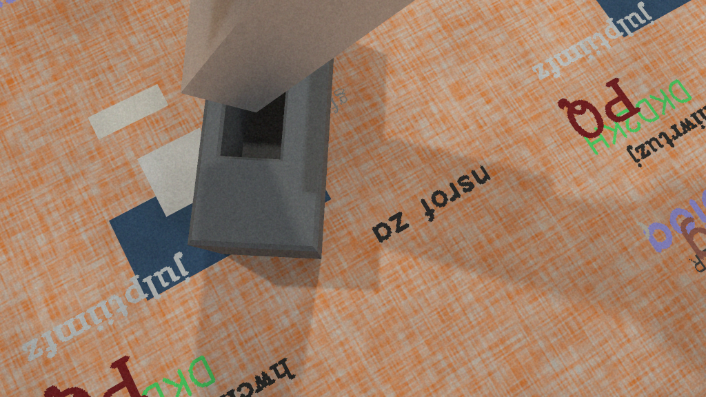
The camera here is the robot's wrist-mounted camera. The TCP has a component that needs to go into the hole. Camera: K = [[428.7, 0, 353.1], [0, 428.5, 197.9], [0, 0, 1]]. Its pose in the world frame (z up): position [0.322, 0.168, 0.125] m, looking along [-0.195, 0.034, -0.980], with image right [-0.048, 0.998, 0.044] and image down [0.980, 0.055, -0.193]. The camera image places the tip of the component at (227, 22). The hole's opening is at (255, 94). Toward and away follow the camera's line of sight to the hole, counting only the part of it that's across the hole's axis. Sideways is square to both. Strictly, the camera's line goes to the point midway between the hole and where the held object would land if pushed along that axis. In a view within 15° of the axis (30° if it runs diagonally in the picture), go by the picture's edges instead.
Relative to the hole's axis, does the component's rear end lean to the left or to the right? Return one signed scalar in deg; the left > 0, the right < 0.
-30
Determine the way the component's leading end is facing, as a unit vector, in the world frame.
[-0.01, -0.55, -0.83]
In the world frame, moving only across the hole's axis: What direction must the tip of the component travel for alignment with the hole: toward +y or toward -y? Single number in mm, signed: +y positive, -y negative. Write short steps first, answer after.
Move to the right ≈ -0.4 mm, along [-0.44, 0.90, 0.00]
Move further from the camera ≈ -0.4 mm, along [-0.90, -0.44, 0.00]
y: -0.4 × 0.9 + -0.4 × -0.44 = -0.2 mm
Answer: -0.2
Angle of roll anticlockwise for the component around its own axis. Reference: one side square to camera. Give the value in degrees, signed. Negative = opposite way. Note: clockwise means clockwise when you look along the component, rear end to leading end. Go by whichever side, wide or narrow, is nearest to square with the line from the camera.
26
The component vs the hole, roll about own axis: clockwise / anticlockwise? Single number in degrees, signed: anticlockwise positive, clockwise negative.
1
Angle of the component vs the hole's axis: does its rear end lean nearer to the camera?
Yes
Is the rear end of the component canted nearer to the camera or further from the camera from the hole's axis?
Nearer
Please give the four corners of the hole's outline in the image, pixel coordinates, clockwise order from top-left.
(233, 34), (289, 38), (279, 158), (219, 155)
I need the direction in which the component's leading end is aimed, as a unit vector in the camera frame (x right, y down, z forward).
[-0.59, 0.13, 0.80]
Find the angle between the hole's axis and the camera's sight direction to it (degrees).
26°
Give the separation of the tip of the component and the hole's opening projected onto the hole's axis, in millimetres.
38.5 mm
